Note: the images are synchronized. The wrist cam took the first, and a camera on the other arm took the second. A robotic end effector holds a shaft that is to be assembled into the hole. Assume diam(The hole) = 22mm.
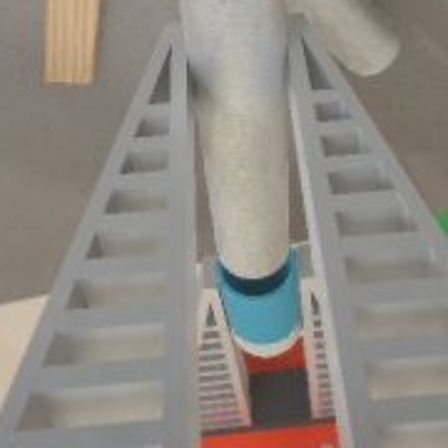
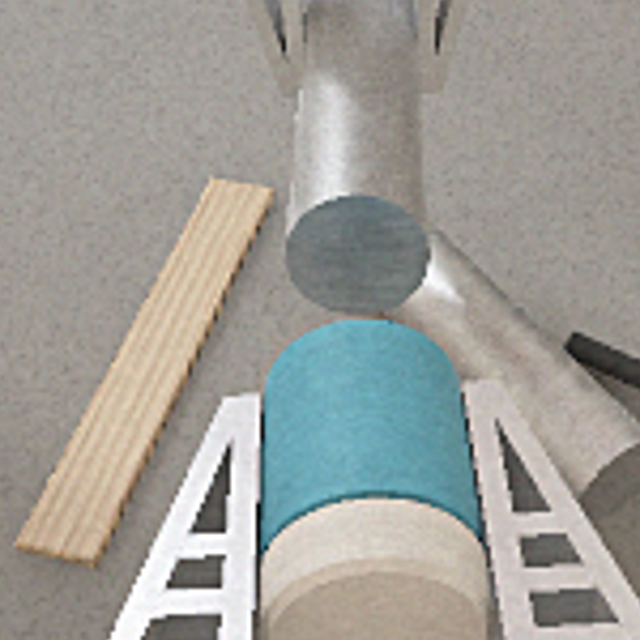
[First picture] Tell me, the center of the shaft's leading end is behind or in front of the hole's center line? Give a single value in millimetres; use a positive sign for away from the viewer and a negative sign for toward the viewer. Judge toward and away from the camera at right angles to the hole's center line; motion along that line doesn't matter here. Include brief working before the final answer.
The first picture: tip at (253, 244), hole at (256, 262)
The second picture: tip at (357, 257), hole at (362, 394)
Let g be the gap along the axis, d the offset away from the first picture's camera, and s the offset to the right in the first picture
s ≈ 0.0 mm
In the first picture it looks 4.9 mm out along the axis: 0.49 g + 0.87 d = 4.9
In the second picture it looks 19.1 mm out along the axis: 0.66 g - 0.75 d - 0.06 s = 19.1
Solving: g = 21.5 mm, d = -6.5 mm
Answer: -6.5

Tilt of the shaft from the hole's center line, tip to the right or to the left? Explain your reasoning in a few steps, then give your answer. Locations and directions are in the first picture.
Tip at (253, 244)
50 mm back along its center line: (243, 130)
If it were straight, that would be at (233, 131)
The difference has a component of 10.3 px to the right
At about 4.31 px/mm, that's 10.3 / 4.31 = 2.4 mm
Its back end leans asin(2.4 / 50) = 3° that way, so its tip points to the left
Answer: Left

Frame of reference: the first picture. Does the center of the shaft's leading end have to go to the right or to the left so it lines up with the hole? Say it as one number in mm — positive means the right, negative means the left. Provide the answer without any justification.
0.0
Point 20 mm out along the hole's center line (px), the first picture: (249, 227)
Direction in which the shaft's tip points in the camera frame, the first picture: [0.05, 0.72, 0.69]
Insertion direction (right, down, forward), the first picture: [0.10, 0.72, 0.69]
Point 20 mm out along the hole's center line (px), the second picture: (356, 302)
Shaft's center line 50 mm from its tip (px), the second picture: (360, 88)
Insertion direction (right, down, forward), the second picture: [0.05, 0.68, -0.73]
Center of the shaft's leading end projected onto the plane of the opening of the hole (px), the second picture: (364, 355)
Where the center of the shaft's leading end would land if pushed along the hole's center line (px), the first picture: (259, 282)

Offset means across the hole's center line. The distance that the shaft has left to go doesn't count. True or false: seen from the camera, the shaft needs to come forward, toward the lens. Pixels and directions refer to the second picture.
False

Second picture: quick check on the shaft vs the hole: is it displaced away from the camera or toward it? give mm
toward the camera, 6.5 mm
